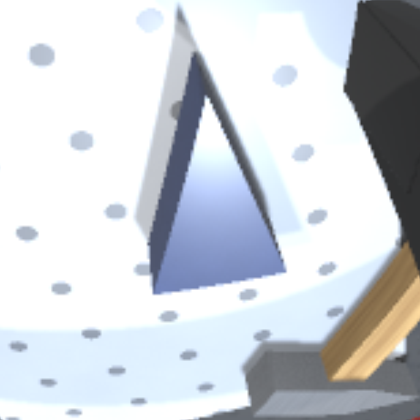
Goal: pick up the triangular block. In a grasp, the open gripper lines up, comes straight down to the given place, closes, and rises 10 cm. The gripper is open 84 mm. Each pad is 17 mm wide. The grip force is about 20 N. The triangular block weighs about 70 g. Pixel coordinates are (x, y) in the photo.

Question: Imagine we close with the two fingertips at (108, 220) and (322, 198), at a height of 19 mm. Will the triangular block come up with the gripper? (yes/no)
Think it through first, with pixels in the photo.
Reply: Way in: clear.
The fingers overlap it by 11 mm from their tips.
Width at the pads: 41 mm
Once gripped, the pads press on it about 15° from head-on.
Weight: about 70 g
Center of mass: (211, 206), 1 mm horizontally from the middle of where it's gripped
The pads can hold that.
Answer: yes
